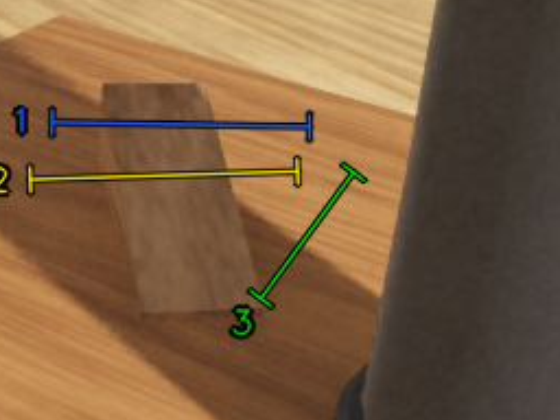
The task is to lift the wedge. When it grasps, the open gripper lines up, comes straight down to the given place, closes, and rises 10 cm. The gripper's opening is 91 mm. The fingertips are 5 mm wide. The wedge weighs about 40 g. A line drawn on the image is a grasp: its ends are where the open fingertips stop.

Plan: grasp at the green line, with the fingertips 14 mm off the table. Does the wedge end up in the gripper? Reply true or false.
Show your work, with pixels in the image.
Open fingertips: (260, 298) and (353, 172)
Way in: clear.
Between the pads: nothing. They close 11 mm short of it.
Answer: false
